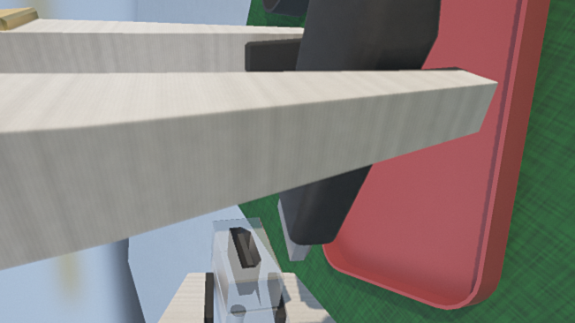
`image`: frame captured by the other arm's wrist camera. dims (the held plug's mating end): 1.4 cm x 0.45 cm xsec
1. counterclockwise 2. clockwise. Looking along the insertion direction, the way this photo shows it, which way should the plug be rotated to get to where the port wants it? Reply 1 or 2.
1
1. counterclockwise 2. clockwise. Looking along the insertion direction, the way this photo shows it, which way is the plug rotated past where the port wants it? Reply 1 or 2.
2
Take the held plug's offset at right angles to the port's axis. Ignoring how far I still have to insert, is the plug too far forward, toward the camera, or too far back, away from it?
It's too far forward.
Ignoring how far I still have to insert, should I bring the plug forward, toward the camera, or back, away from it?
I should bring it back.
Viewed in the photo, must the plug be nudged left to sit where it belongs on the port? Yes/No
Yes
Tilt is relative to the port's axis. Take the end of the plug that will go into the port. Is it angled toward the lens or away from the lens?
Away from the lens
